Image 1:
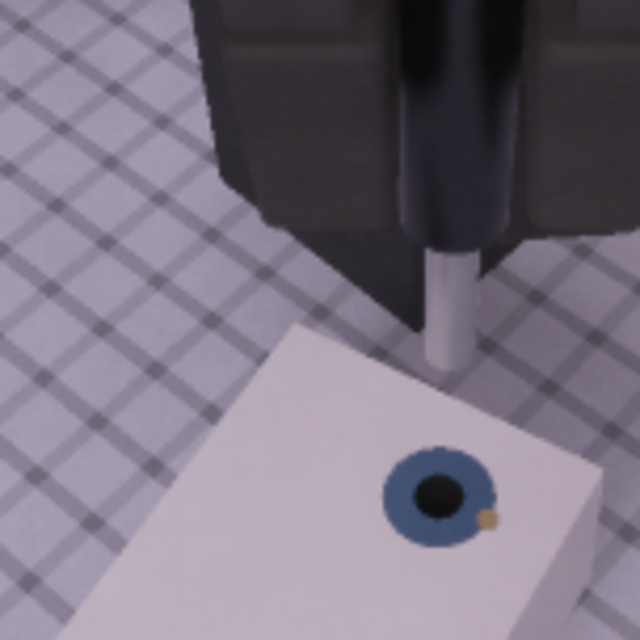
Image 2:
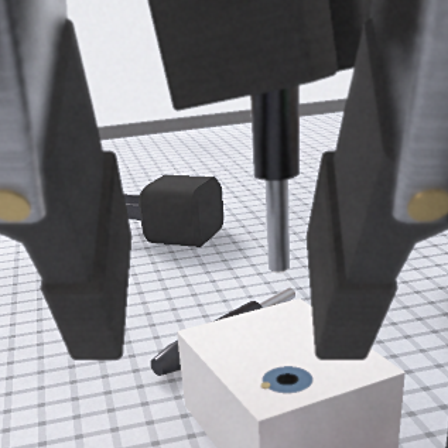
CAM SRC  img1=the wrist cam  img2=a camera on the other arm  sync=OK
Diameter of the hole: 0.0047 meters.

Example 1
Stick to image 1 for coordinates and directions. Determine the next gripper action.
Move the held part 1.1 mm left and 0.8 mm to the far side. Then push it straight in.
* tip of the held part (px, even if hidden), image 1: x=449, y=354
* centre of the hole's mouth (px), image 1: x=439, y=496
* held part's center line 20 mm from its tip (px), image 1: x=454, y=193
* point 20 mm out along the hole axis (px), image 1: x=436, y=376
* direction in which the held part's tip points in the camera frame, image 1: [-0.03, 0.62, 0.78]
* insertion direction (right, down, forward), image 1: [0.00, 0.61, 0.79]
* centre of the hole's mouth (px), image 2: x=287, y=379
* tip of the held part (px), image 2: x=279, y=270
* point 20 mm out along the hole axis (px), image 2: x=286, y=290
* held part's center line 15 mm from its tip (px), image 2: x=277, y=191
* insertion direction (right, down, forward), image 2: [0.07, 0.86, 0.51]
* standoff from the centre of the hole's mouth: 24.5 mm
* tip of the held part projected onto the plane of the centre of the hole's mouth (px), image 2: x=281, y=380
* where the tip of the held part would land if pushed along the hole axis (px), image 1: x=450, y=504
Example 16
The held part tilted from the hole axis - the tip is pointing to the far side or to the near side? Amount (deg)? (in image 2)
far side, 1.6°
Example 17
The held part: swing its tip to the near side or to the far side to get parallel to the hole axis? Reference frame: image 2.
near side
